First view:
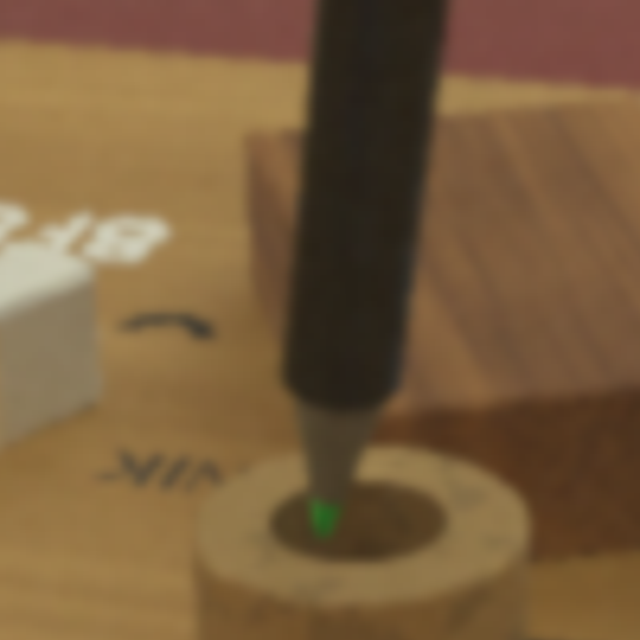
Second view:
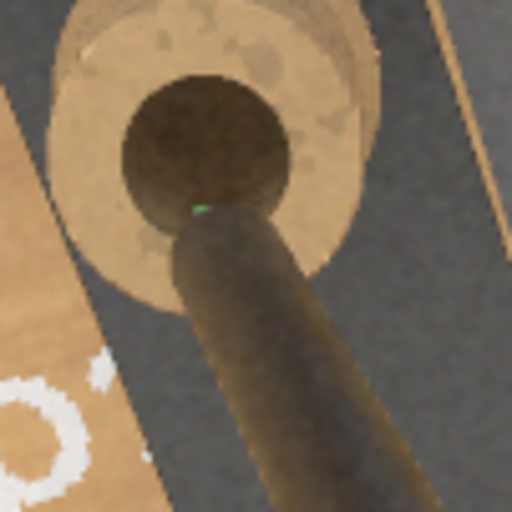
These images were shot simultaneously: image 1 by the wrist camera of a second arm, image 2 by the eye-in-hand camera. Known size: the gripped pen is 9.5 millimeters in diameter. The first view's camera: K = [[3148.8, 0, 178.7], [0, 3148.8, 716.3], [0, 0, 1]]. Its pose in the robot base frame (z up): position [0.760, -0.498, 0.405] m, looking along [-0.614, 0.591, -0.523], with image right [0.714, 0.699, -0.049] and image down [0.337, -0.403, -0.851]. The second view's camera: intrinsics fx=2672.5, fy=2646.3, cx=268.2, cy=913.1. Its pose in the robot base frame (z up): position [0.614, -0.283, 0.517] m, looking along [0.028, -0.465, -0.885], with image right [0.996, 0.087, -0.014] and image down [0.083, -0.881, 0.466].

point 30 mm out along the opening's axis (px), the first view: x=351, y=168
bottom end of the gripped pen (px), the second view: x=201, y=211

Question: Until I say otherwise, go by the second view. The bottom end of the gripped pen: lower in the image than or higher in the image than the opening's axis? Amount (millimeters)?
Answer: 4.1 mm lower

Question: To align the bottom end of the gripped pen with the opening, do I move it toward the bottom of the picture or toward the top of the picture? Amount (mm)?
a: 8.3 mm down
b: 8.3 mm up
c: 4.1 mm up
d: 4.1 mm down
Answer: c

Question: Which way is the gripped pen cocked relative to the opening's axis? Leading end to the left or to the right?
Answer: left

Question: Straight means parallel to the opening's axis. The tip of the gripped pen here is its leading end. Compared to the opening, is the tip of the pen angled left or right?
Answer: Left.
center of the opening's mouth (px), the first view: x=358, y=520
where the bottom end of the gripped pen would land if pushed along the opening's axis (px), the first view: x=323, y=539
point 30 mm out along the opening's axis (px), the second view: x=191, y=246
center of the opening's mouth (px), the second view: x=205, y=161
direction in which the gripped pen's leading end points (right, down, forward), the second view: [-0.16, -0.50, 0.85]
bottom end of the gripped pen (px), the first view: x=323, y=533
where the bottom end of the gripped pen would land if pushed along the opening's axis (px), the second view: x=201, y=209
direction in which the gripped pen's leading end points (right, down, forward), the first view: [-0.06, 0.76, 0.64]
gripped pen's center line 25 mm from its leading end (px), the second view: x=247, y=299

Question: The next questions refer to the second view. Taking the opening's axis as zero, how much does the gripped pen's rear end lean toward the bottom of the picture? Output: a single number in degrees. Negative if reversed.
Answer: 2.7

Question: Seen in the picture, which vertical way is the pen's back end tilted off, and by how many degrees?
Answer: Down, 2.7°
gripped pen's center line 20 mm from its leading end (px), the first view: x=347, y=320

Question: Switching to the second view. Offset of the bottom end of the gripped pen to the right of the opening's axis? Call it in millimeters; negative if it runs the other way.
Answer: -0.4

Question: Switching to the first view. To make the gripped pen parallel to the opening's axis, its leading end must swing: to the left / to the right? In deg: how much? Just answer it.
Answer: 6.5 degrees right

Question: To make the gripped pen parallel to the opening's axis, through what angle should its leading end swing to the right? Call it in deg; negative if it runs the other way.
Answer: 6.5

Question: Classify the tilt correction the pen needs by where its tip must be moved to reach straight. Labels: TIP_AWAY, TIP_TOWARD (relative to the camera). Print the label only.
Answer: TIP_TOWARD

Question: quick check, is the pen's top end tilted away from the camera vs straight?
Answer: no
